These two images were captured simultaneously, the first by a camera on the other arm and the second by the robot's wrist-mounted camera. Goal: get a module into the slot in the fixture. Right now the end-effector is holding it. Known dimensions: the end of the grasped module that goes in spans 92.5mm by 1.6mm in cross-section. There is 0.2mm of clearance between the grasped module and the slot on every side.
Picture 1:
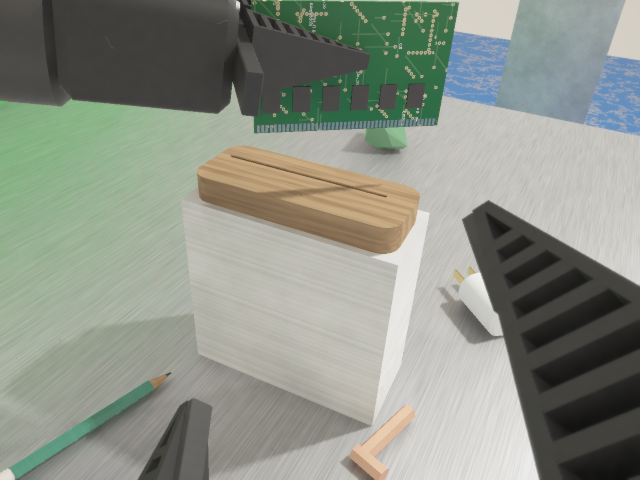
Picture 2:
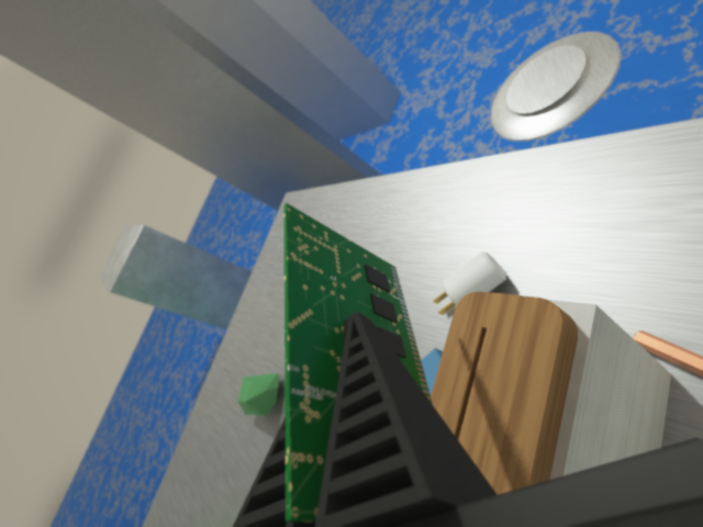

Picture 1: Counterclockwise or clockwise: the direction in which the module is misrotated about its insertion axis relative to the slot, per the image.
counterclockwise
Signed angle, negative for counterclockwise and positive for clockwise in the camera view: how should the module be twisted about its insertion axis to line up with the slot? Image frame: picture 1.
38°
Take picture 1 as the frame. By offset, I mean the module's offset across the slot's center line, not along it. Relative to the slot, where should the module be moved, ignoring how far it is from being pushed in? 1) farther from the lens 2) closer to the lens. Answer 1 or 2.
1
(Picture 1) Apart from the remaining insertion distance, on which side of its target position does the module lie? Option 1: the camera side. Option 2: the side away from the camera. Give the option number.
1
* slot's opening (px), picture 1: (304, 174)
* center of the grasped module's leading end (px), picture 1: (348, 128)
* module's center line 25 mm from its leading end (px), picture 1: (352, 77)
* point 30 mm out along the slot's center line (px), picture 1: (305, 121)
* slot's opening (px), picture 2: (454, 443)
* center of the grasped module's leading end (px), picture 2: (420, 365)
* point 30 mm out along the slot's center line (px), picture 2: (404, 433)
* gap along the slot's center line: 30.7 mm
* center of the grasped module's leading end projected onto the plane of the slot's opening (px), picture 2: (468, 384)
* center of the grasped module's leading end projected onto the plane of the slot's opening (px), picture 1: (344, 184)
